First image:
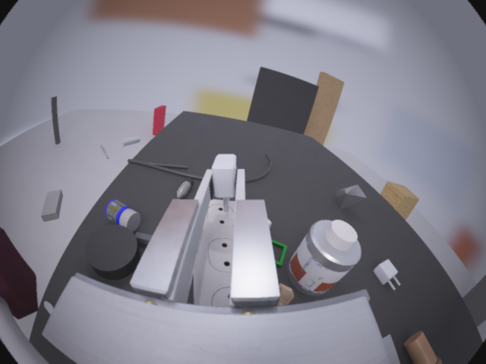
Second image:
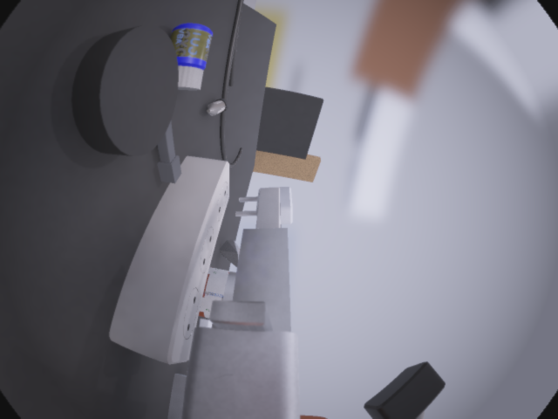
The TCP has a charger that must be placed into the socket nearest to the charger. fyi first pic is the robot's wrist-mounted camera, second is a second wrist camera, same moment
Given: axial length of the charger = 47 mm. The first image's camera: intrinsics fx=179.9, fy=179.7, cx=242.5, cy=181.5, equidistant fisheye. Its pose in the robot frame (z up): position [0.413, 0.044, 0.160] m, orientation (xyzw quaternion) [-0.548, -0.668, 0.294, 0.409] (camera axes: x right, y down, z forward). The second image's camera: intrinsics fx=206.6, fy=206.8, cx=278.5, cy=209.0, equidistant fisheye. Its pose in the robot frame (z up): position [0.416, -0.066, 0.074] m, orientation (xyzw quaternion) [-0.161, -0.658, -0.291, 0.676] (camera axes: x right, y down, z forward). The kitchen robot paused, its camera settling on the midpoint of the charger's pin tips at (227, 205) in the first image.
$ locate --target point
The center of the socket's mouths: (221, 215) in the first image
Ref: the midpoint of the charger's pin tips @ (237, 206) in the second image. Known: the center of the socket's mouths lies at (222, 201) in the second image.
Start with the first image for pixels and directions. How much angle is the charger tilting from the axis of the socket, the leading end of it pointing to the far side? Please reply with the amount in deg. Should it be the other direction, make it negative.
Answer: -2
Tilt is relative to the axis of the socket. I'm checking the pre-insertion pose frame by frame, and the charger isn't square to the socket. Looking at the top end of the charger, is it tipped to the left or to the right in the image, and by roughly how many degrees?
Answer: To the left, about 13°
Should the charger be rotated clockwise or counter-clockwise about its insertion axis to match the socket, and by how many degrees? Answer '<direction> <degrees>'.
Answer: counter-clockwise 10
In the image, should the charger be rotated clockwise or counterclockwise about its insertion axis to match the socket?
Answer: counterclockwise
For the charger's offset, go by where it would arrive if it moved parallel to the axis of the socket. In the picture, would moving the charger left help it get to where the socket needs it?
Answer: Yes
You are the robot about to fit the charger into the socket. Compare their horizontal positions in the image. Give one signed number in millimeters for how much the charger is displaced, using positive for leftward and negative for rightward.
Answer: -3.4 mm
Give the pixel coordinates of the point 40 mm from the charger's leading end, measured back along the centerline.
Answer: (225, 166)
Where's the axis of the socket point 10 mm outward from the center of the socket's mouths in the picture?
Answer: (222, 207)
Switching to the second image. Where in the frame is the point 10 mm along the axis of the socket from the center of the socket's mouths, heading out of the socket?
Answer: (233, 203)
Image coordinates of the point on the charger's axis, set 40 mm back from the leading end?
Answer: (284, 204)
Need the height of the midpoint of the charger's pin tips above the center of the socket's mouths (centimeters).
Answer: 1.37 cm
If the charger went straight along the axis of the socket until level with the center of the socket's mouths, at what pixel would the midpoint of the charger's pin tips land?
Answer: (222, 203)
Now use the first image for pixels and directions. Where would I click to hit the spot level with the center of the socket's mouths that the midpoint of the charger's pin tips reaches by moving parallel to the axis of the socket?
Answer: (224, 215)
